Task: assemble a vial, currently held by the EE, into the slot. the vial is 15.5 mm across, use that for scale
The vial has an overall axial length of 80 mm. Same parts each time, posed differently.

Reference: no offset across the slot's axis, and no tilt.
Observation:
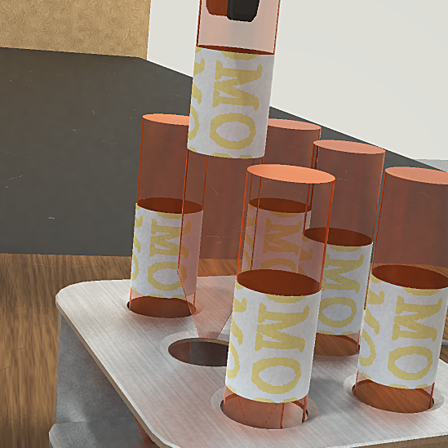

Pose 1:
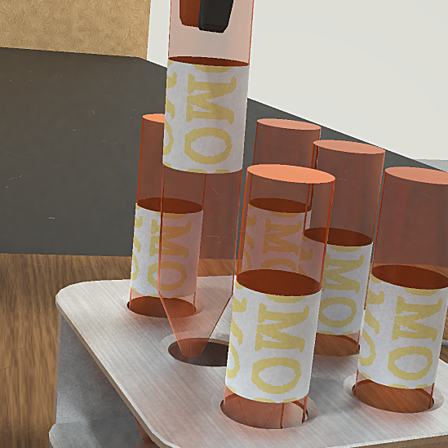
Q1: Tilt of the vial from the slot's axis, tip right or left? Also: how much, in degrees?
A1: 2 deg right
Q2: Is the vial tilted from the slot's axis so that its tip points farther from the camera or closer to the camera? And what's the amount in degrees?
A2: 1 deg farther
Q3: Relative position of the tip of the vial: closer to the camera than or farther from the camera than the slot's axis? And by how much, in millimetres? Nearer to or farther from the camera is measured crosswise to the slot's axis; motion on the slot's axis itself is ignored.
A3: 4.6 mm closer
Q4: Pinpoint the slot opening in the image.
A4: [207, 347]

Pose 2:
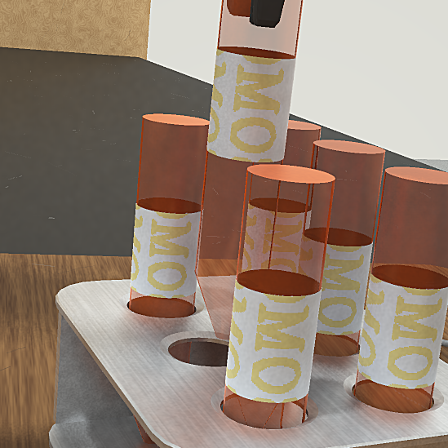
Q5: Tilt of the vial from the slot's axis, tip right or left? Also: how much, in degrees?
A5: 1 deg left
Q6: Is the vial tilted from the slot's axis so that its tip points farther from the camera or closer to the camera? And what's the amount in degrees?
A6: 2 deg farther
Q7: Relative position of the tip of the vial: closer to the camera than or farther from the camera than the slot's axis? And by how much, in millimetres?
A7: 1.4 mm farther
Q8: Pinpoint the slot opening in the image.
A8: [207, 347]

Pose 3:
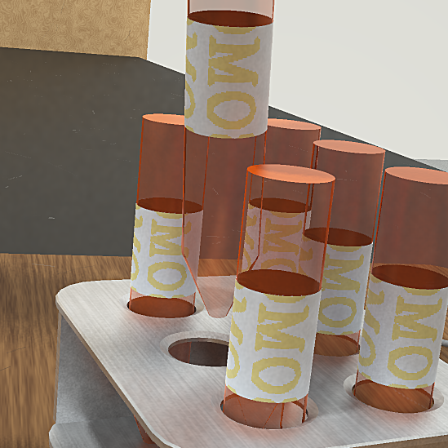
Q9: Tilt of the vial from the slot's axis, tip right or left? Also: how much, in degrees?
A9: 3 deg right
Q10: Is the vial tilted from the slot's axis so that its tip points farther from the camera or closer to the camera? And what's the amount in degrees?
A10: 9 deg farther
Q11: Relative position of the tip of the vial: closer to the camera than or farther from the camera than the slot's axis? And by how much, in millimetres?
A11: 4.8 mm closer
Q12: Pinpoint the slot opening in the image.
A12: [207, 347]

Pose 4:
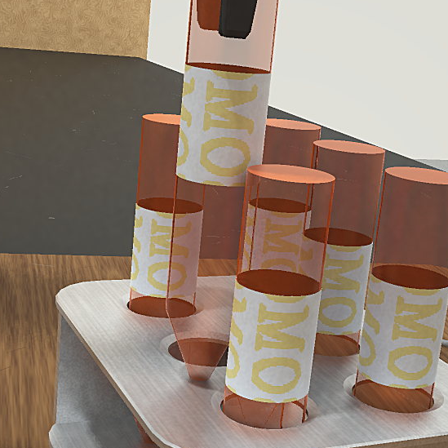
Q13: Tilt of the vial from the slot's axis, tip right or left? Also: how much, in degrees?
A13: 0 deg
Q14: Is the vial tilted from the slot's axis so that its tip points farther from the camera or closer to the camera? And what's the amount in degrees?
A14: 0 deg
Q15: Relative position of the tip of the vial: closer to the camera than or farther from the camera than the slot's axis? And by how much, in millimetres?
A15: 16.1 mm closer
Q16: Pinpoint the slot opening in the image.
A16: [207, 347]

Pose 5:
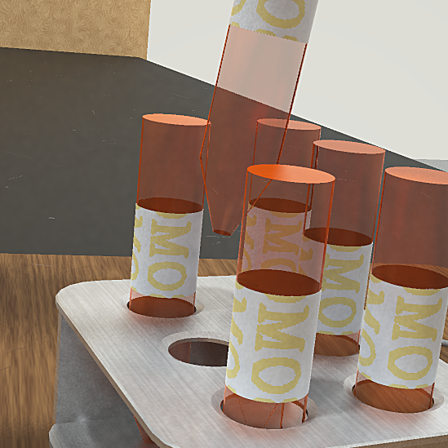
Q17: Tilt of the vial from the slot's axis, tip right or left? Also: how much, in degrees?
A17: 7 deg left
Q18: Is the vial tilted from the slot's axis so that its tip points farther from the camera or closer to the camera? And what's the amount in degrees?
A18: 1 deg closer
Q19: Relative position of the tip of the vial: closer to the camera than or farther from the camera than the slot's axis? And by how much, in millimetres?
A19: 4.6 mm closer
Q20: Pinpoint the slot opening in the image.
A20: [207, 347]

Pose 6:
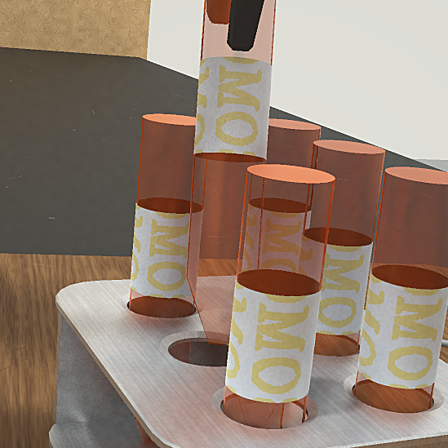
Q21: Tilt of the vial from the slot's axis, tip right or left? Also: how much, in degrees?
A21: 2 deg right
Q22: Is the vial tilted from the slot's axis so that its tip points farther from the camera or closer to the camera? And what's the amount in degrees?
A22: 17 deg closer
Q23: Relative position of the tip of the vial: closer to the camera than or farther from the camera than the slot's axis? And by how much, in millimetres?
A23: 0.9 mm farther
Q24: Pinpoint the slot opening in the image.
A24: [207, 347]
